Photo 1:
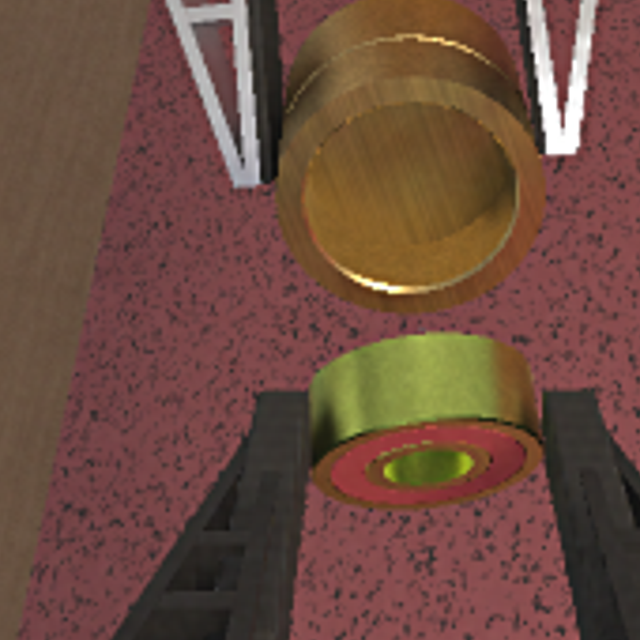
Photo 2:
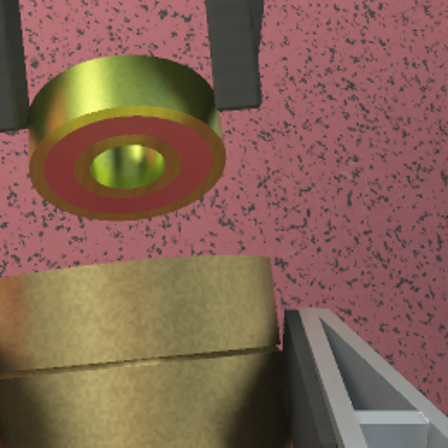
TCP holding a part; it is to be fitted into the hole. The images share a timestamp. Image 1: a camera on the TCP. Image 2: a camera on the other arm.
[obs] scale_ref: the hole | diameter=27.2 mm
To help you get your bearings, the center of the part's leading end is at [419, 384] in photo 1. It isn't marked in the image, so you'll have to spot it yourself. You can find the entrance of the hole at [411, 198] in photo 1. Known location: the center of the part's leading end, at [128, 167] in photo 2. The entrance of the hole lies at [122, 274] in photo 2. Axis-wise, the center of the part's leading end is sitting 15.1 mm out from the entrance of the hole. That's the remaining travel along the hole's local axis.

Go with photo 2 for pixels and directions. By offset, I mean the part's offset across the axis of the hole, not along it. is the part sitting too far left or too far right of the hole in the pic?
too far right
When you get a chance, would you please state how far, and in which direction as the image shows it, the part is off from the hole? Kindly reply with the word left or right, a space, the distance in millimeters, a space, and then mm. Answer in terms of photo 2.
right 2.0 mm
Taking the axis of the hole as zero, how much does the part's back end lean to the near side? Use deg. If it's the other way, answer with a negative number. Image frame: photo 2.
-25
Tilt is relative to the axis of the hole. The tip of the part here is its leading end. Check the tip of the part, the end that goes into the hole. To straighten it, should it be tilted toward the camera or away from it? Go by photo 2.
Away from it
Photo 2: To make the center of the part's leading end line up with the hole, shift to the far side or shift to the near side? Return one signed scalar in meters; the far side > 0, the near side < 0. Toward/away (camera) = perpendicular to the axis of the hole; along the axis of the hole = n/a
-0.0141
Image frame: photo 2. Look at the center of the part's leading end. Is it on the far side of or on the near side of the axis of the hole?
Far side
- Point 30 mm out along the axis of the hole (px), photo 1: [425, 383]
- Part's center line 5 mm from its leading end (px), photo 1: [424, 431]
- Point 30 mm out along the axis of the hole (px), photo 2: [99, 30]
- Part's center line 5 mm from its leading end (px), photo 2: [125, 137]
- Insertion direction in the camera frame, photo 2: [0.10, 0.97, -0.22]
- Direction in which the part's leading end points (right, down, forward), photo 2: [0.08, 0.78, -0.62]
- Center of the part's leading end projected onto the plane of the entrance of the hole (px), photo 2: [139, 281]
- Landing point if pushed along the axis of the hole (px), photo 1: [413, 294]
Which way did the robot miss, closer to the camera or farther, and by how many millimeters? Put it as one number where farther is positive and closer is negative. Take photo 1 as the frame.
+14.2 mm
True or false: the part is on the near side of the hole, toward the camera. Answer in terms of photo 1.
False
